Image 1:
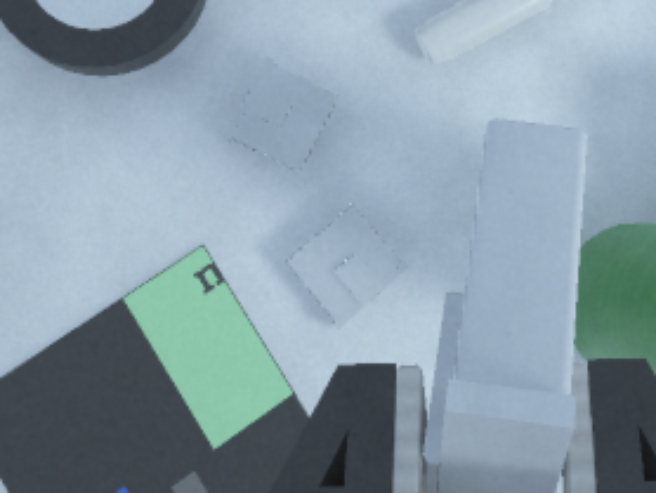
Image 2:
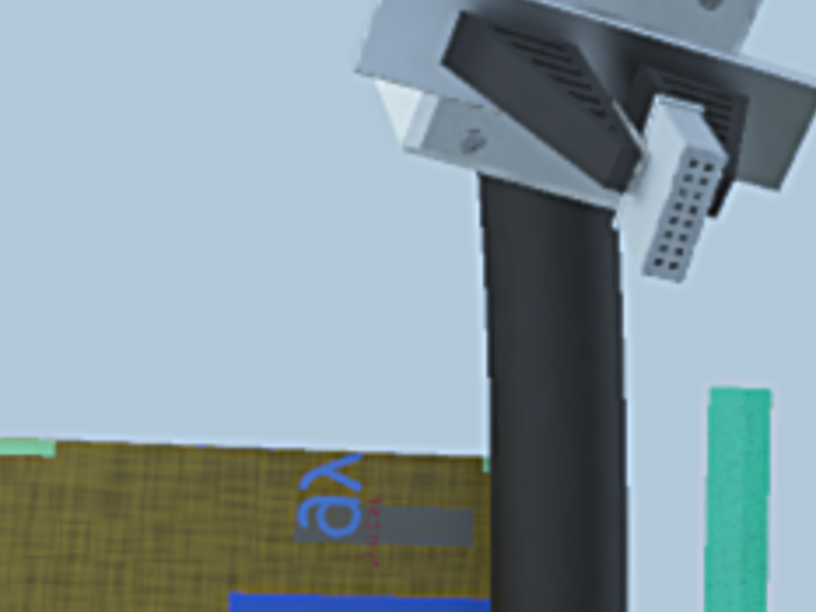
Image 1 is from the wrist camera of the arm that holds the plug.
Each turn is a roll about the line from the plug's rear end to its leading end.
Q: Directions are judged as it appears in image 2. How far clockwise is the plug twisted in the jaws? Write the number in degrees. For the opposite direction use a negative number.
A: -4
